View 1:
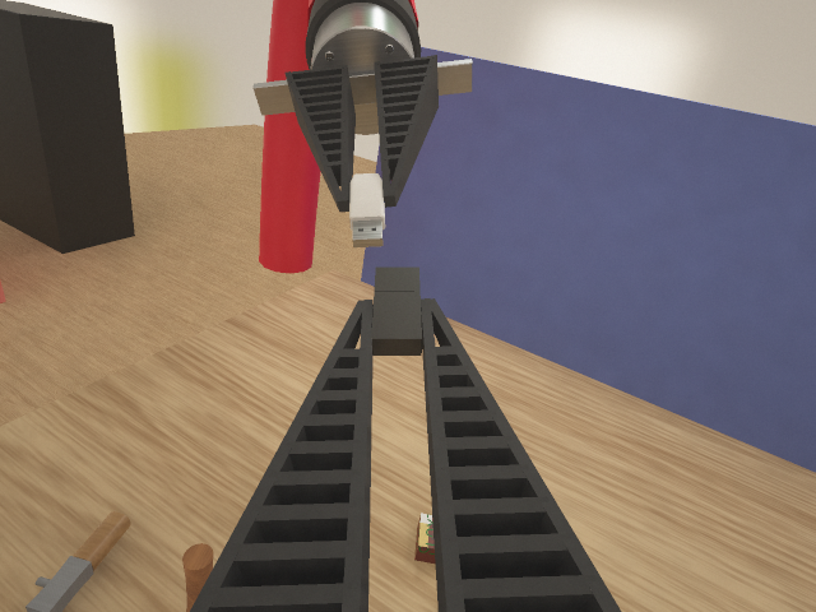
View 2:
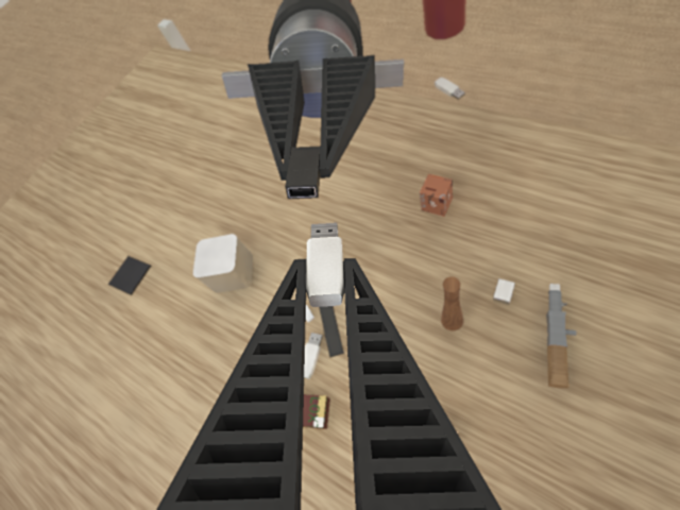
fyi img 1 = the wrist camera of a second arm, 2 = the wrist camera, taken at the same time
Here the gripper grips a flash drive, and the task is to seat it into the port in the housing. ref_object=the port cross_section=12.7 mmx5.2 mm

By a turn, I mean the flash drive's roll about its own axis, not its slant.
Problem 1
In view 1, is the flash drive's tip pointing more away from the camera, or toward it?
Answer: Toward

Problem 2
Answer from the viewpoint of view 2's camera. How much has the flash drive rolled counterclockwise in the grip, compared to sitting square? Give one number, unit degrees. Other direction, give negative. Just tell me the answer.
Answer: 4
